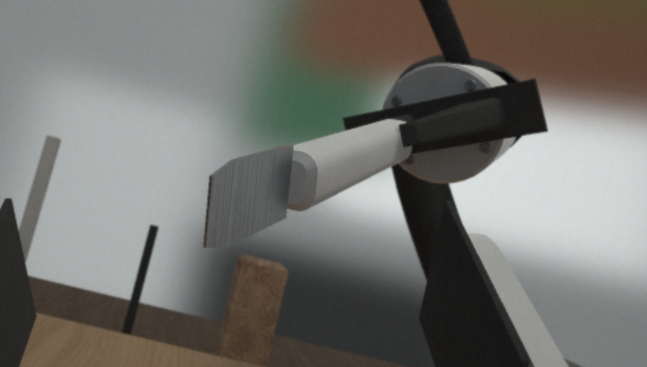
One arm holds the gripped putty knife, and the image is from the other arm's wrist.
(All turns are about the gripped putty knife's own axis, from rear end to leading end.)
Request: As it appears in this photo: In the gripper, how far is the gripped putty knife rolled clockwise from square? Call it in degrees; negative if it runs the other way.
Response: 20
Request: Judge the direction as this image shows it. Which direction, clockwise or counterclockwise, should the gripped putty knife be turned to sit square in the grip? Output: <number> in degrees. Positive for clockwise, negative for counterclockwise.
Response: -20
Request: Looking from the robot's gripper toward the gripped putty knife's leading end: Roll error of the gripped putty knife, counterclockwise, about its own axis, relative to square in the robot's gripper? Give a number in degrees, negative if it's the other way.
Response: 20
